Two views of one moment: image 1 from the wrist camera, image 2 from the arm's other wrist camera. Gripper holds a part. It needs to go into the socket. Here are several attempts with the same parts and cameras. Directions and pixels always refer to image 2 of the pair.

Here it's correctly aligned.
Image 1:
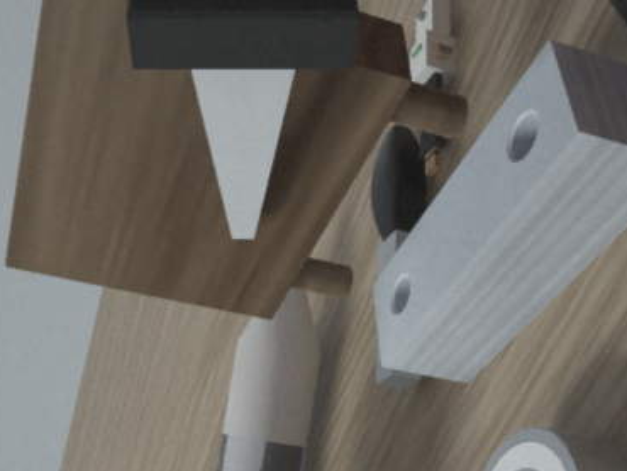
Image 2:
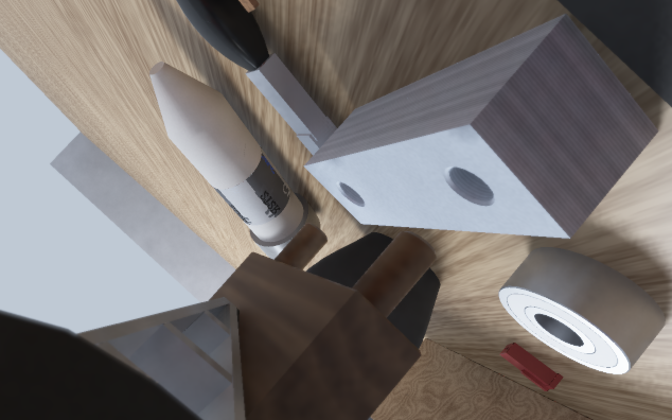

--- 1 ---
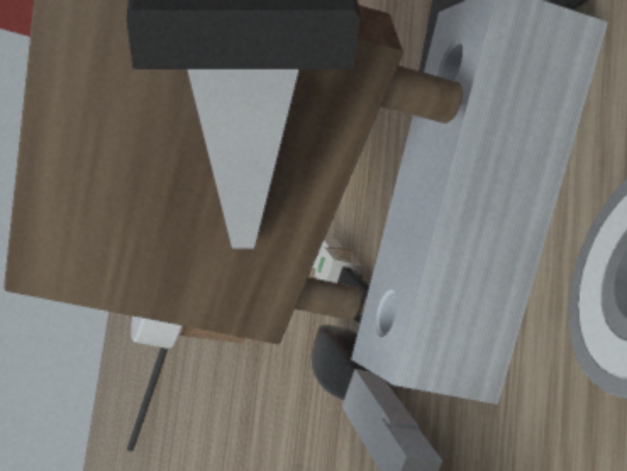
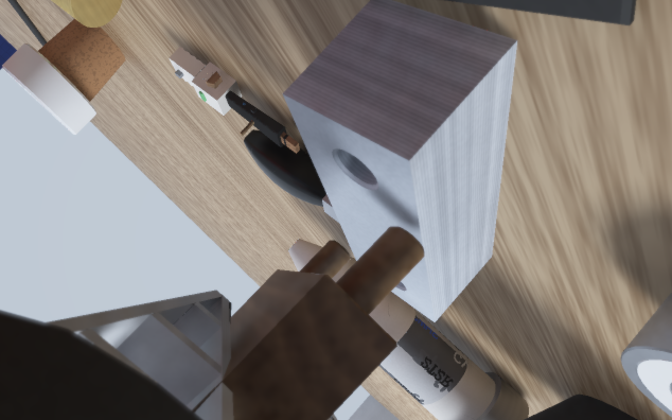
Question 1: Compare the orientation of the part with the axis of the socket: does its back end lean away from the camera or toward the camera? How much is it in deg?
Away, 1 degree

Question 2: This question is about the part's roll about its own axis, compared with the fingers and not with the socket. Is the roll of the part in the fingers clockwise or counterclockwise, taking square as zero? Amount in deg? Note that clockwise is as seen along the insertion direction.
Counterclockwise, 12 degrees

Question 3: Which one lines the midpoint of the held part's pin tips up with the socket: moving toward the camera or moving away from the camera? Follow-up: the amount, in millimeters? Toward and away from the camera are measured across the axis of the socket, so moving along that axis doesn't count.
Toward, 4.6 mm

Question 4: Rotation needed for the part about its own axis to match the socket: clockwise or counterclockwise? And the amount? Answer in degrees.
Counterclockwise, 34 degrees

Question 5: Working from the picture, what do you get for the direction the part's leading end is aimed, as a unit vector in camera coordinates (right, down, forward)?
[0.70, -0.71, 0.05]

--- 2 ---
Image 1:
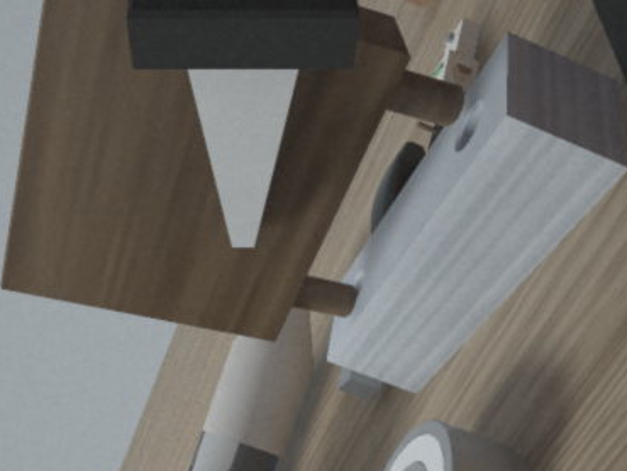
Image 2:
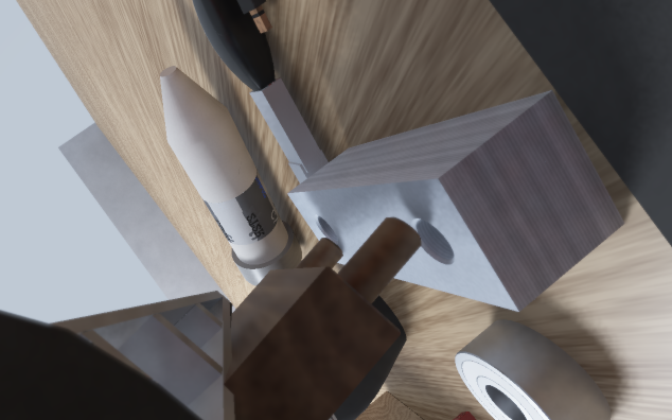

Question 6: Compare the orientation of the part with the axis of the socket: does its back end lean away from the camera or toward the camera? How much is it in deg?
Away, 4 degrees

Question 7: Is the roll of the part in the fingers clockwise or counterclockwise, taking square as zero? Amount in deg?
Counterclockwise, 11 degrees

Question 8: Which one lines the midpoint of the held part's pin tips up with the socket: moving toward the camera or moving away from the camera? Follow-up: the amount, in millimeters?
0.0 mm

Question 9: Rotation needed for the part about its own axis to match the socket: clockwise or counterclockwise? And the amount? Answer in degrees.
Clockwise, 11 degrees

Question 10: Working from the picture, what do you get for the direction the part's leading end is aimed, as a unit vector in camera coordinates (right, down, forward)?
[0.67, -0.74, 0.08]
